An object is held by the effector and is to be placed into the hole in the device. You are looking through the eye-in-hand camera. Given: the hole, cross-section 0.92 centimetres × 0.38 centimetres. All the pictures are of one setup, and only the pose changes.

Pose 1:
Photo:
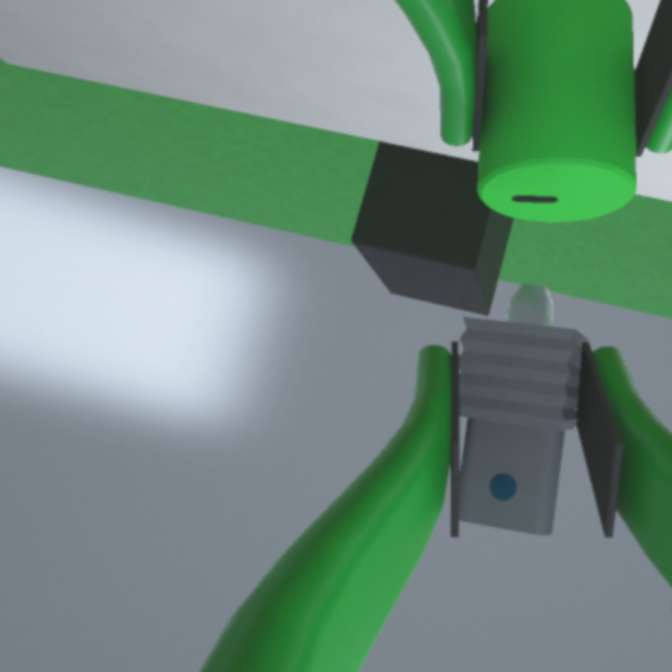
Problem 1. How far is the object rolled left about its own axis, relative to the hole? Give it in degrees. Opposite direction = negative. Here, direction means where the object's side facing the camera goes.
15.8

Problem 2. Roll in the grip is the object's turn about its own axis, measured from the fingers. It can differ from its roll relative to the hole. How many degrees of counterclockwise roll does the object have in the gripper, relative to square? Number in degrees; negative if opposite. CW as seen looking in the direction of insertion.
16.5

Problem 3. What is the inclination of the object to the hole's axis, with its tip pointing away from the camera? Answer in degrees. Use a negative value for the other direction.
-8.8
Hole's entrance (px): (534, 199)

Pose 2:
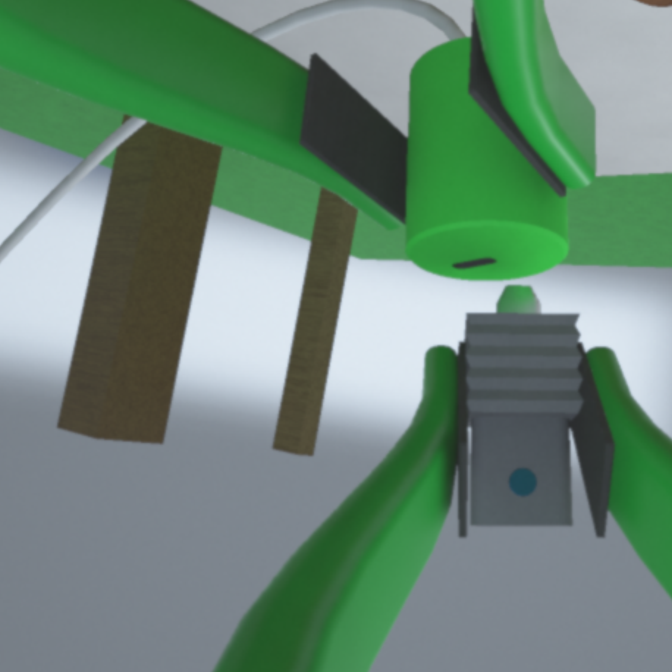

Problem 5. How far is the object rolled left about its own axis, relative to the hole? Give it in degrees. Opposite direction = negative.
-30.3

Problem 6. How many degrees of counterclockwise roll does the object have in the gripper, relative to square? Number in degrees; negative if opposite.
0.0

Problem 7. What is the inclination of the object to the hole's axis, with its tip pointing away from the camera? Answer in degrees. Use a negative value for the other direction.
-0.3
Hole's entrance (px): (474, 263)

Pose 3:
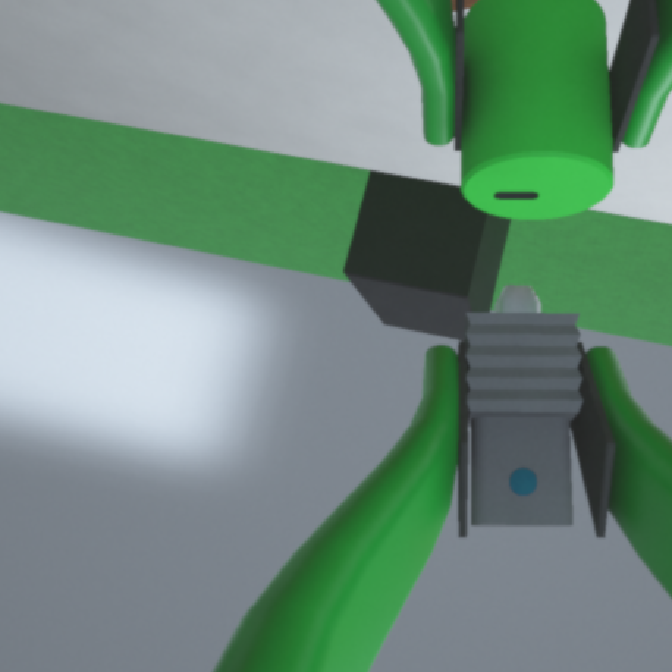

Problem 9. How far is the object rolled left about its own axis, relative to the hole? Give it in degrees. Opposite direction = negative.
0.0

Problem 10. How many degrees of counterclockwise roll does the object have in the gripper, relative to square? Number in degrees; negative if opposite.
0.0

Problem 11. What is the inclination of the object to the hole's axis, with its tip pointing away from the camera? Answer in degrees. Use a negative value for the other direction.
0.0
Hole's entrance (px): (516, 195)

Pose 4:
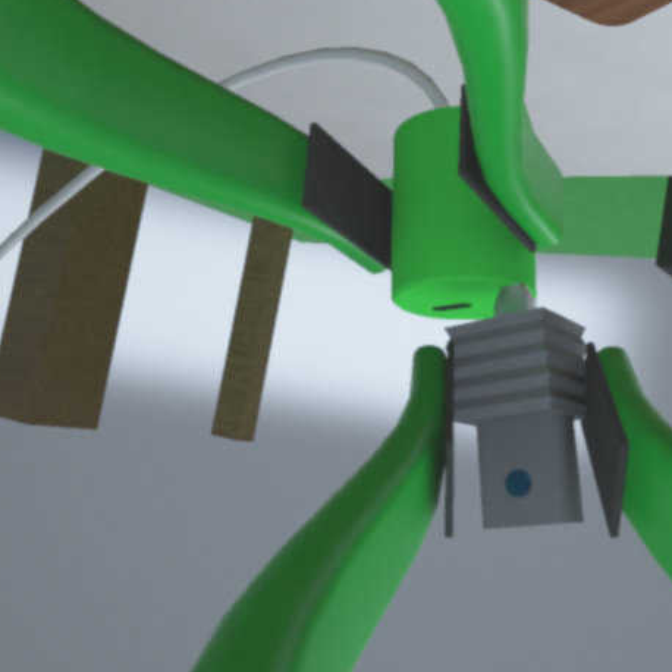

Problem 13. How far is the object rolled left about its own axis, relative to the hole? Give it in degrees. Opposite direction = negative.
5.3

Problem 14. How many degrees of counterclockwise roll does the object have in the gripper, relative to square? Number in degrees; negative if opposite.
31.5

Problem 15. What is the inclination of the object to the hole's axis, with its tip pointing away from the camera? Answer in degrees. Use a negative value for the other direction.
0.1
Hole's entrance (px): (451, 307)

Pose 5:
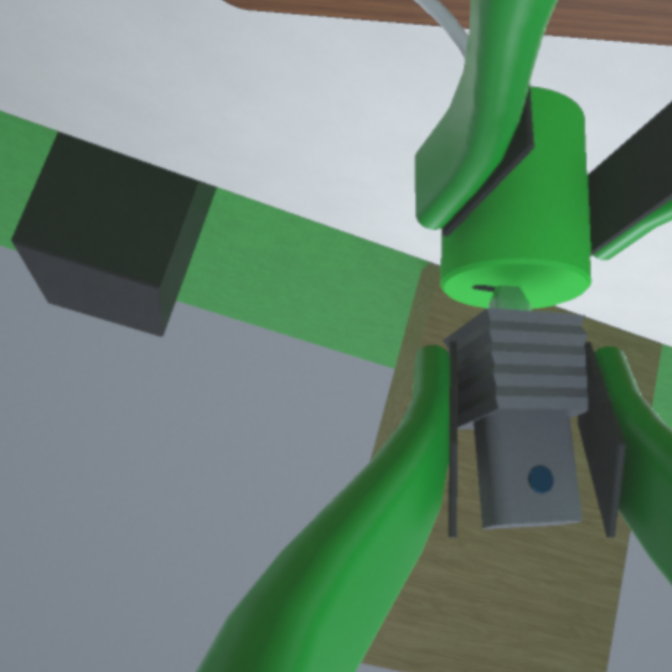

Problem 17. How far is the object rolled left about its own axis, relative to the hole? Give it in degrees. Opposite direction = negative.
0.2

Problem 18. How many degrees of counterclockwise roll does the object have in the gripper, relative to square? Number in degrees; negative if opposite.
-23.7

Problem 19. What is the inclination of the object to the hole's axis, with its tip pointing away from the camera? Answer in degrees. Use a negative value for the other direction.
1.4
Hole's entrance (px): (493, 289)

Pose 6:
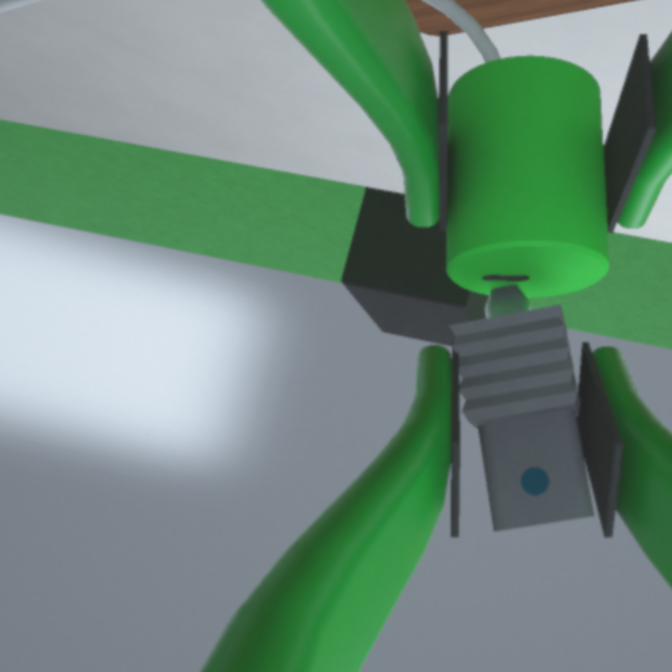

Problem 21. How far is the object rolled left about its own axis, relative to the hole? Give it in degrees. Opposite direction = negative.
11.2

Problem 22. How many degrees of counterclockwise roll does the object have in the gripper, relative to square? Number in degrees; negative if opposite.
11.2

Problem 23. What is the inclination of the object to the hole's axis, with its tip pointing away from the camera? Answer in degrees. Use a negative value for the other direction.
-0.5
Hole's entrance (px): (505, 278)

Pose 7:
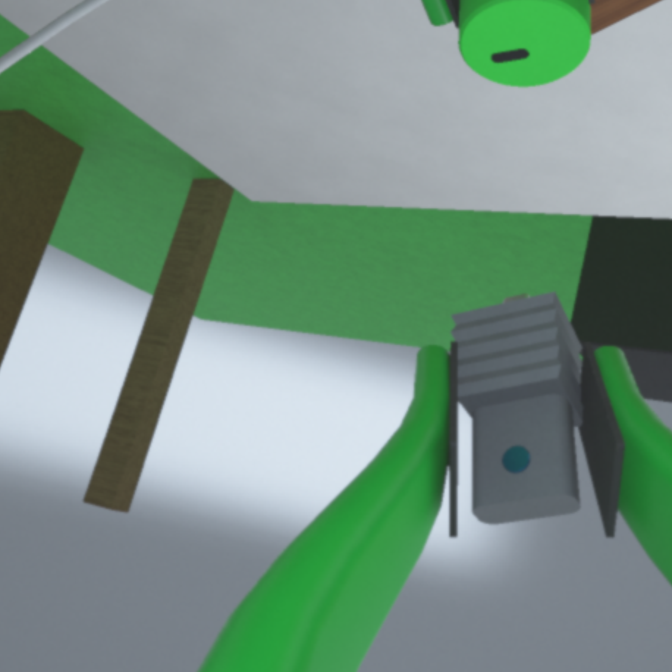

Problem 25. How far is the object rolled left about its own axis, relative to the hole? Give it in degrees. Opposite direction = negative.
4.5

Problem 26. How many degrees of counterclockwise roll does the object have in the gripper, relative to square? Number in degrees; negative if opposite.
22.0

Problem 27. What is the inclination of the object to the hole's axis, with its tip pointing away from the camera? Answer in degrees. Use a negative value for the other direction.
13.1
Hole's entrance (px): (509, 55)
